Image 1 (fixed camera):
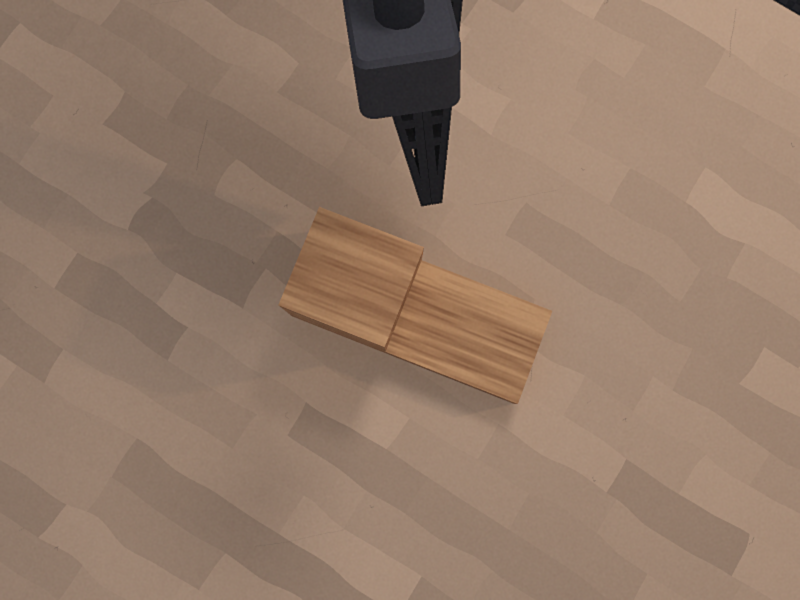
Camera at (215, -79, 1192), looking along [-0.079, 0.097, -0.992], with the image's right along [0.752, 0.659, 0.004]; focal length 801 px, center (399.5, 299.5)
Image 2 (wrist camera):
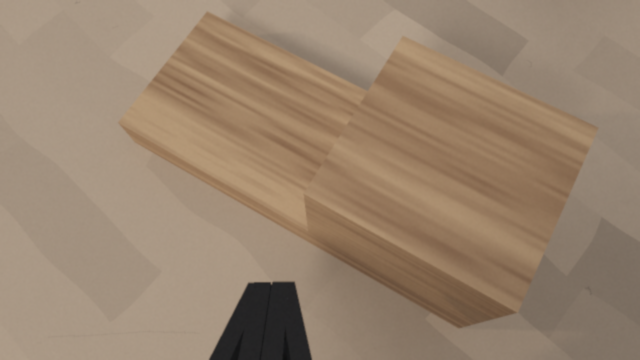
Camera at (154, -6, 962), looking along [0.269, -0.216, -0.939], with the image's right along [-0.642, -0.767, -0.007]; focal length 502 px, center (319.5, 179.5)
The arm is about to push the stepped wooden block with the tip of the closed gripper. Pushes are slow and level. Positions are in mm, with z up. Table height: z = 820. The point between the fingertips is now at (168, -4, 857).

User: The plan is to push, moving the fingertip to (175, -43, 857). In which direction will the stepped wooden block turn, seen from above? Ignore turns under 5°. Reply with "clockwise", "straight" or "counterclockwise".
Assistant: counterclockwise

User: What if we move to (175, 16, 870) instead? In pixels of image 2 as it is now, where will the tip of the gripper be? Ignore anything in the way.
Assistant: (149, 353)

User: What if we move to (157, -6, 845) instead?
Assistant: (317, 354)

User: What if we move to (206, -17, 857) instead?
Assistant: (215, 145)

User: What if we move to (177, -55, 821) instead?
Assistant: (400, 190)

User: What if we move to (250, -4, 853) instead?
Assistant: (74, 60)

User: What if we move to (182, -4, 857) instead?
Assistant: (232, 263)
